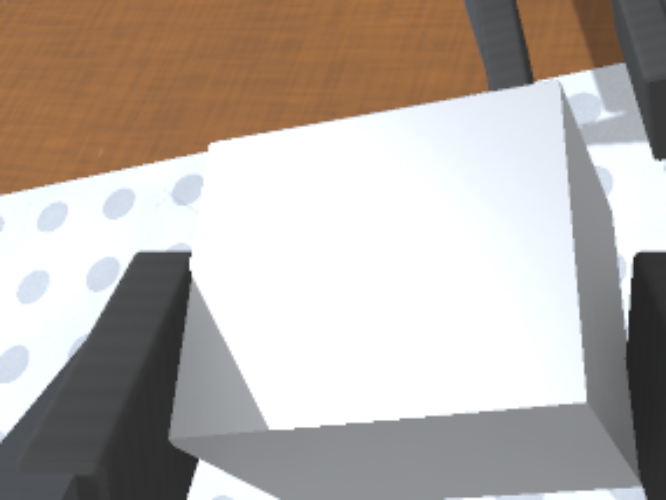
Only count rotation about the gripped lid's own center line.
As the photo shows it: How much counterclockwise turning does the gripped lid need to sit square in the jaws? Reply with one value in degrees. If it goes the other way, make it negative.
-19
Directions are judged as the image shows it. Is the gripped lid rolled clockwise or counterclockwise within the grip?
Counterclockwise
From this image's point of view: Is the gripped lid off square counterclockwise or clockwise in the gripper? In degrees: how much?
Counterclockwise, 19°
